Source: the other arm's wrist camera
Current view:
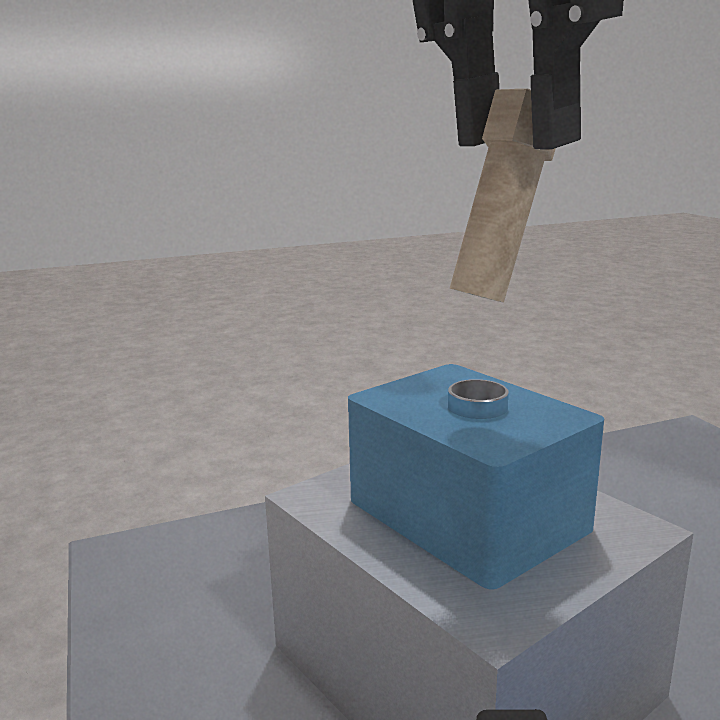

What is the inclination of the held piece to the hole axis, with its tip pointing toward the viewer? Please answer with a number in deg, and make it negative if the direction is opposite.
15
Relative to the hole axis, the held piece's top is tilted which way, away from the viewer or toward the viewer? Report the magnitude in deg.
away, 15 degrees
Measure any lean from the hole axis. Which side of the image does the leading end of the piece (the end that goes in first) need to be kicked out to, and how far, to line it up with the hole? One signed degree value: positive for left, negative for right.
-14°
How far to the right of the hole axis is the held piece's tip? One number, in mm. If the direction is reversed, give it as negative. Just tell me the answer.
-2.0
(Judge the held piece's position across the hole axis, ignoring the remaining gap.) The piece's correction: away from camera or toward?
Away from the camera.
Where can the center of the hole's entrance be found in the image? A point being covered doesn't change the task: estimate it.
(478, 389)
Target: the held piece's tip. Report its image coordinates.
(476, 295)
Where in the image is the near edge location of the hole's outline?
(477, 399)
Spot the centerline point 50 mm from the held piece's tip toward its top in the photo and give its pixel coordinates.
(512, 167)
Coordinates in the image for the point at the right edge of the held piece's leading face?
(503, 302)
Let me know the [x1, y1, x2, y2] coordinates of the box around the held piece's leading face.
[449, 288, 503, 302]
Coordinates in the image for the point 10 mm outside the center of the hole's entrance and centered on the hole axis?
(479, 366)
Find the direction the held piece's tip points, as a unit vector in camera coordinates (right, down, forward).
[-0.25, 0.96, 0.11]
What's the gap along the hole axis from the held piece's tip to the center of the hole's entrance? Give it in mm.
41.6 mm
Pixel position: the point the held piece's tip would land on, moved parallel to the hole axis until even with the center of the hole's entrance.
(473, 395)
